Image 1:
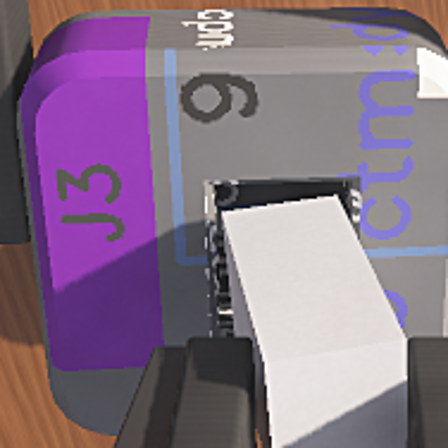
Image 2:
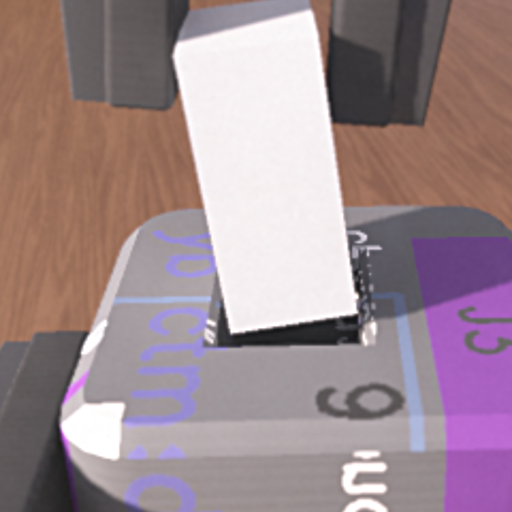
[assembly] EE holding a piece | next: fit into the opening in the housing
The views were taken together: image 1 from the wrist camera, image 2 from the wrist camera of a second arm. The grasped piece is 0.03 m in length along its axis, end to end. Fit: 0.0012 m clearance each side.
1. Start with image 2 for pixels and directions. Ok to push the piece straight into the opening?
No. Swing the piece's back end 7.1° right, pivoting on its leading end. Twist it 3.4° clockwise, as seen from its back end. Then push it straight in.
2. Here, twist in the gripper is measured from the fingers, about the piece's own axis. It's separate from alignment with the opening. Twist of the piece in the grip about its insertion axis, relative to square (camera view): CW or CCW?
CCW
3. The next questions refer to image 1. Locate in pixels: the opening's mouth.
[284, 264]
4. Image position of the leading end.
[285, 271]
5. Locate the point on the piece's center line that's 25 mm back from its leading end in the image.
[330, 399]
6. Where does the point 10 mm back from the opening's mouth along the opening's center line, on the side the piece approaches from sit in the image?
[289, 310]
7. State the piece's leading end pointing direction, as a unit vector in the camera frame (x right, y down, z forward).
[-0.26, -0.45, 0.86]
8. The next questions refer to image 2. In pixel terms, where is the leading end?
[291, 283]
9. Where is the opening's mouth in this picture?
[291, 292]
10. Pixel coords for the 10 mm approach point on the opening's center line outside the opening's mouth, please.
[289, 211]
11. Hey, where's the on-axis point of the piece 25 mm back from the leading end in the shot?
[253, 67]
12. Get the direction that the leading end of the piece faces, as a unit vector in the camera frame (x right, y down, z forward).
[0.11, 0.90, 0.42]
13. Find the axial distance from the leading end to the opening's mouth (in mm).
1.1 mm
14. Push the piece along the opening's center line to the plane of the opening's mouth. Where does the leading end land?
[291, 291]
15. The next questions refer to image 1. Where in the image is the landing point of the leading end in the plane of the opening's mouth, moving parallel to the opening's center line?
[284, 266]
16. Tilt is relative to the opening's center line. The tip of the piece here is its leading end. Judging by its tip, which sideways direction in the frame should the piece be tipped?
Right
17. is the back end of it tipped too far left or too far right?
right
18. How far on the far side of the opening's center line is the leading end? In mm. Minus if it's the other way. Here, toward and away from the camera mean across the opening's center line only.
0.3
